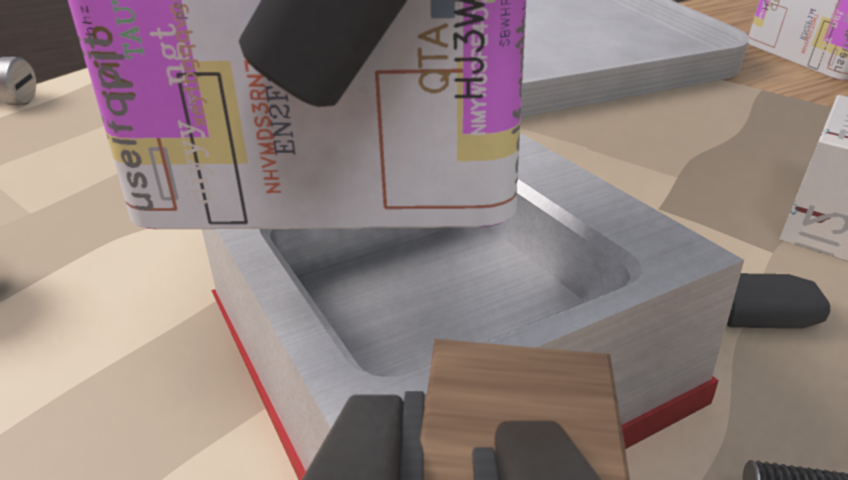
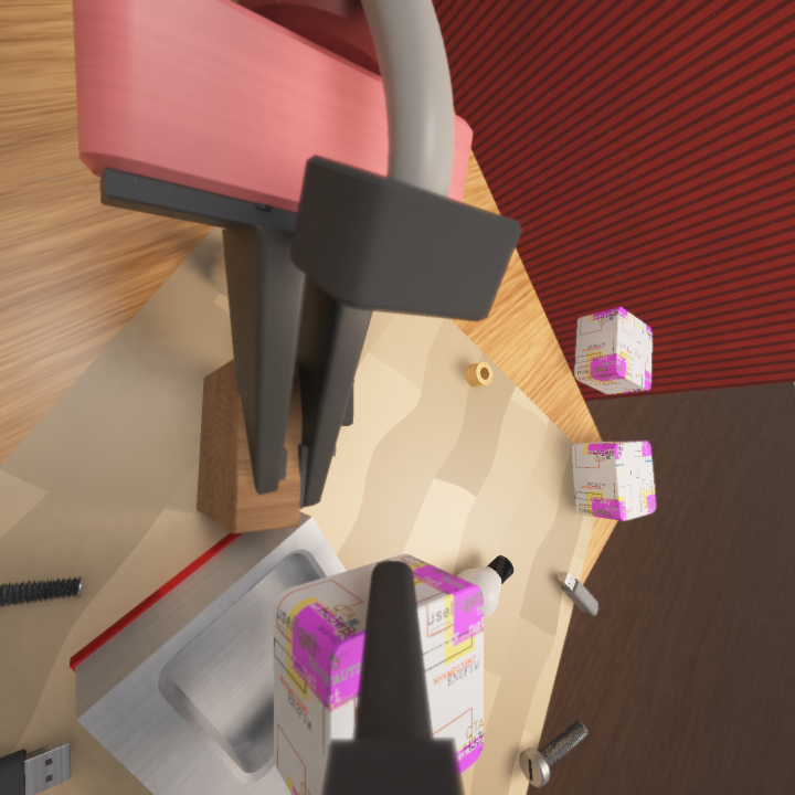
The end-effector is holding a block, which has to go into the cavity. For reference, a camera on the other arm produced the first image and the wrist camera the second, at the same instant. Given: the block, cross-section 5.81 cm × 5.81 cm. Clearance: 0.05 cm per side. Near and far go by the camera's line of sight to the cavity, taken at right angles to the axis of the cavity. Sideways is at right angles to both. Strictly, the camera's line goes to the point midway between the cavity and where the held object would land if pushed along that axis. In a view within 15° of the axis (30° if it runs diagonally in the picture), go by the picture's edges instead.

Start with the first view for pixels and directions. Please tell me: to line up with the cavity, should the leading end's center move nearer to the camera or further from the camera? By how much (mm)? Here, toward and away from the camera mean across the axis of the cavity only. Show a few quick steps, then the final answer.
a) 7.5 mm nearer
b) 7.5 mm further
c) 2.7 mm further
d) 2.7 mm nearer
The first view: leading end at (343, 150), cavity at (439, 243)
The second view: leading end at (351, 649), cavity at (278, 660)
Let g be the gap along the axis, d the offset away from the first view's camera, and s the offset to the right in the first view
s ≈ -17.7 mm
In the first view it looks 17.0 mm out along the axis: 0.85 g + 0.53 d + 0.04 s = 17.0
In the second view it looks 19.2 mm across the axis (right is positive): -0.46 d - 0.89 s = 19.2
Solving: g = 25.5 mm, d = -7.5 mm
So: b

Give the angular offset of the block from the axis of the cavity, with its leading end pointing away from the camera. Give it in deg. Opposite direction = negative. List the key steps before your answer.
Leading end at (343, 150)
10 mm back along its center line: (338, 96)
If it were straight, that would be at (338, 97)
The difference has a component of 0.5 px further from the camera
At about 2.03 px/mm, that's 0.5 / 2.03 = 0.2 mm
Its tail end leans asin(0.2 / 10) = 1° that way, so its leading end points nearer to the camera
So: -1

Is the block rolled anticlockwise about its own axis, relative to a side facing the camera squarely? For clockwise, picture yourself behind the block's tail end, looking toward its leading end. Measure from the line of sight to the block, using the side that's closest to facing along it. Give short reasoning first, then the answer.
Across its leading end, its midline runs from (185, 152) to (505, 148)
Square to the camera, that would run from (178, 163) to (501, 138)
So it's rolled about 10° clockwise
So: No

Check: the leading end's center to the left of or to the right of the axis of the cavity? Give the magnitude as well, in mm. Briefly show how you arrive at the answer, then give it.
Leading end at (343, 150), cavity at (439, 243)
Gap along the axis ≈ 25.8 mm
Pushed straight in, it lands at (355, 268)
Its miss has a component of 85.5 px to the left
Scale that way ≈ 4.85 px/mm
Offset = 85.5 / 4.85 = 17.6 mm
So: 17.6 mm left

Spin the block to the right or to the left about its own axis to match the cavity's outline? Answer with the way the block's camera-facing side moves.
Right

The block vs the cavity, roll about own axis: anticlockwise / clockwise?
Clockwise
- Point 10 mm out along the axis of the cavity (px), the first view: (438, 202)
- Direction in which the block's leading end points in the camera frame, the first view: [0.03, 0.86, 0.51]
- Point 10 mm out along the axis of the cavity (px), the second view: (289, 673)
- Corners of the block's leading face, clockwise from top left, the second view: (272, 592), (413, 550), (413, 695), (273, 776)
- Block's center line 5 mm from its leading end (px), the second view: (359, 656)
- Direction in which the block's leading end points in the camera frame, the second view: [-0.62, 0.00, 0.79]
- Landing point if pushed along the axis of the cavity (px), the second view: (318, 621)

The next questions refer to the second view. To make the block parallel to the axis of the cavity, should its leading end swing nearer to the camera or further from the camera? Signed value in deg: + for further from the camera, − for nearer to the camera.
1
